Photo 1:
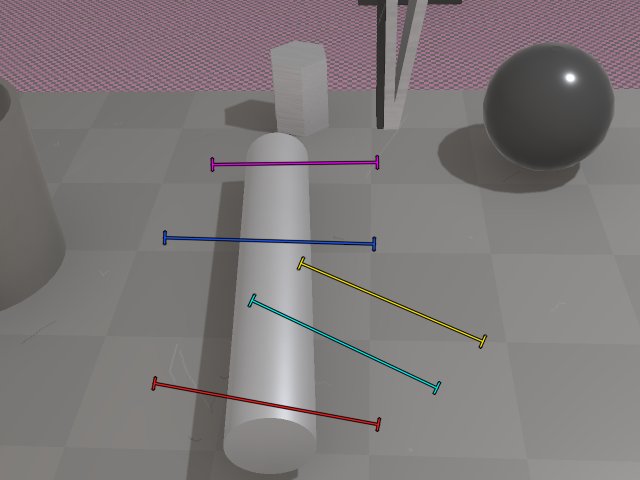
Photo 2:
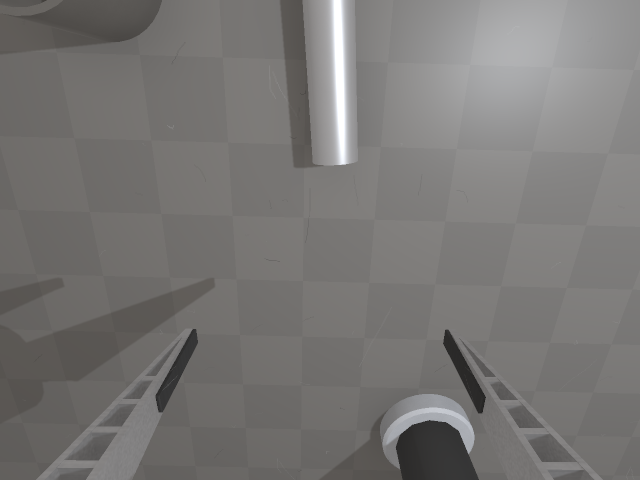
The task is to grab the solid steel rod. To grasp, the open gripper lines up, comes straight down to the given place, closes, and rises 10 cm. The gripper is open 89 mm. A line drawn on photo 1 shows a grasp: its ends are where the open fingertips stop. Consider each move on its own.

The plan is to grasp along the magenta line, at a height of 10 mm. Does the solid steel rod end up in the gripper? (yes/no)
no

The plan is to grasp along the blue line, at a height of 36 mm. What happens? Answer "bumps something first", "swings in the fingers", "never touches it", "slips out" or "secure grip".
never touches it

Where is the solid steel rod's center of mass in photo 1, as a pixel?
[274, 273]
